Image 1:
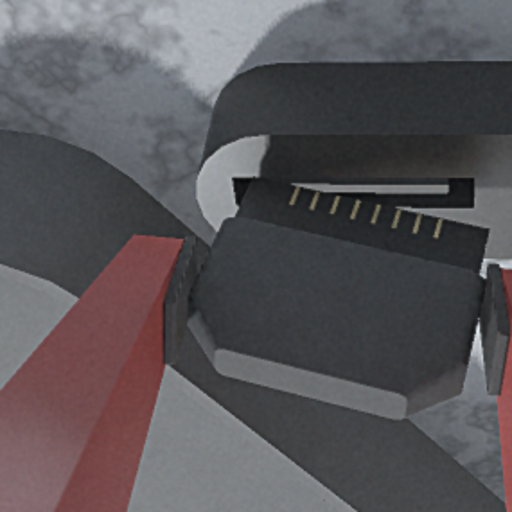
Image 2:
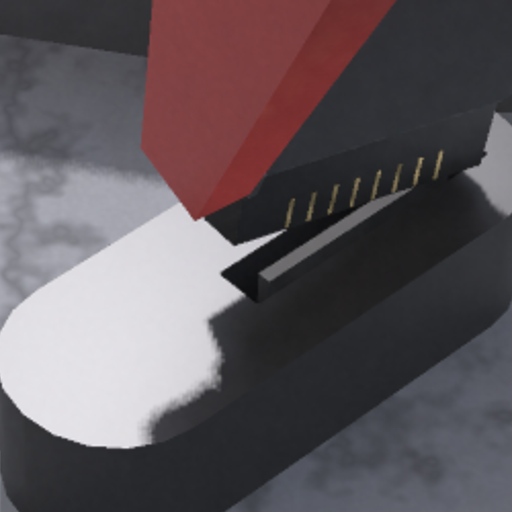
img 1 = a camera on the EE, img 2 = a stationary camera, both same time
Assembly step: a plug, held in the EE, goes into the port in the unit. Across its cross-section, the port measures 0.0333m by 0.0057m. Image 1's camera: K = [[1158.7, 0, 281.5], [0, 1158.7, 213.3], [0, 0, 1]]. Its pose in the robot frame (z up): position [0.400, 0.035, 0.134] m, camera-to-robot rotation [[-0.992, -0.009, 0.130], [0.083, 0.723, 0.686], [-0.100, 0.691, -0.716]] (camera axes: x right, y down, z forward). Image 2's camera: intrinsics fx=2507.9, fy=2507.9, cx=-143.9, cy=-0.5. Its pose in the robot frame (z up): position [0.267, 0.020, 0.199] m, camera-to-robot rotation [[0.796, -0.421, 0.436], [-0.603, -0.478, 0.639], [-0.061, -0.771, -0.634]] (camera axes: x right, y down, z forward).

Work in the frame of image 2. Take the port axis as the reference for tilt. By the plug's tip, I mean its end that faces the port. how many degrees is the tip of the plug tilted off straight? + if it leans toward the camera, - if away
+9°
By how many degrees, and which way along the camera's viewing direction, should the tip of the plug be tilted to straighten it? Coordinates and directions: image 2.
9° away from the camera
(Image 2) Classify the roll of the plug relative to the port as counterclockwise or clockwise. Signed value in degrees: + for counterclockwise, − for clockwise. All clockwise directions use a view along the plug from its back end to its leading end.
-6
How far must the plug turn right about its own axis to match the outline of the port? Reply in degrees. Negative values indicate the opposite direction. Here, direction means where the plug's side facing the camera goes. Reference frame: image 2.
6
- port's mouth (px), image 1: [352, 192]
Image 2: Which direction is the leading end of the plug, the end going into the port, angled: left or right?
left
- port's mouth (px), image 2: [356, 212]
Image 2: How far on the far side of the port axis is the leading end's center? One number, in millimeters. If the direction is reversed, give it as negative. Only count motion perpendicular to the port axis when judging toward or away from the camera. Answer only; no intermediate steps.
-2.0
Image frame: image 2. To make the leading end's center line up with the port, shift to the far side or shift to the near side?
far side
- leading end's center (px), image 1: [368, 213]
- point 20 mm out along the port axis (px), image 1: [343, 300]
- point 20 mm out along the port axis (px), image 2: [369, 65]
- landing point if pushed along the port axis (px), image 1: [369, 191]
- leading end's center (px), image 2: [344, 193]
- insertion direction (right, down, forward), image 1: [0.10, -0.69, 0.72]
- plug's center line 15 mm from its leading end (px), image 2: [374, 70]
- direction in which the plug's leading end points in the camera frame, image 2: [-0.09, 0.84, 0.53]
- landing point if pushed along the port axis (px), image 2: [342, 224]
